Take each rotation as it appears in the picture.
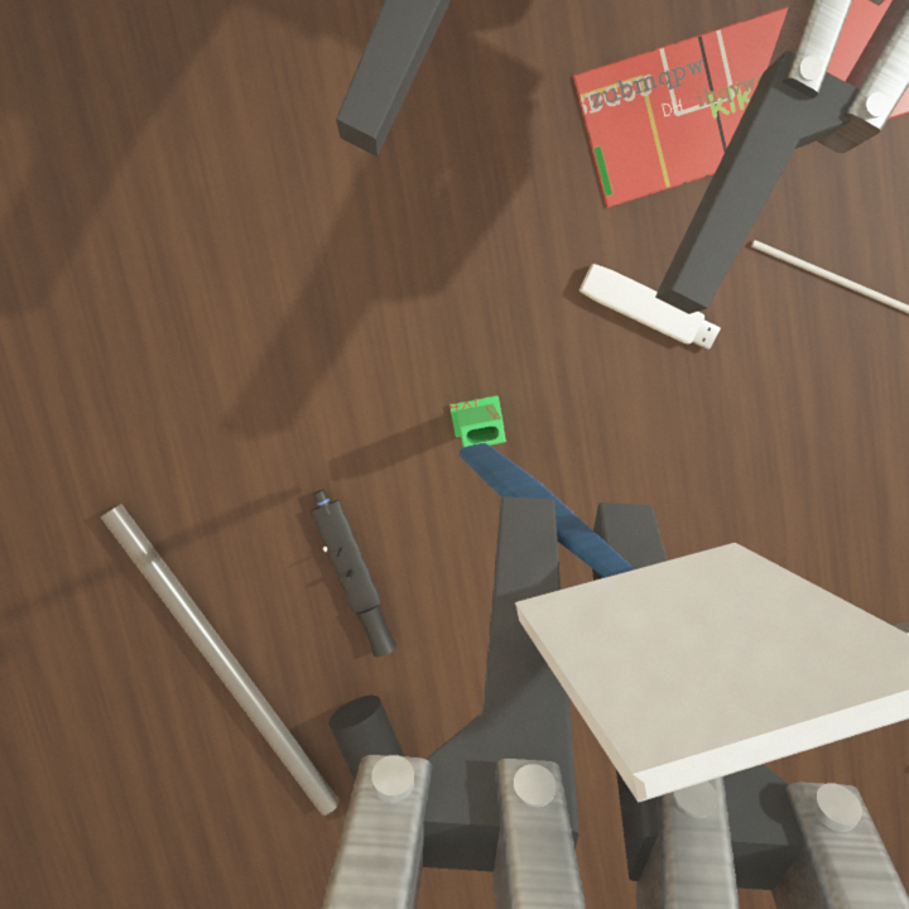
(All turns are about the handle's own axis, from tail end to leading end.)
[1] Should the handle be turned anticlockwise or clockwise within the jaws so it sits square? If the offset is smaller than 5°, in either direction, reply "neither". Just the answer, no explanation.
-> clockwise

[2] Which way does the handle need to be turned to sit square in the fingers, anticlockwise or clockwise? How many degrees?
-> clockwise, 16°

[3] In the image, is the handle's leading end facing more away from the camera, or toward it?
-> away
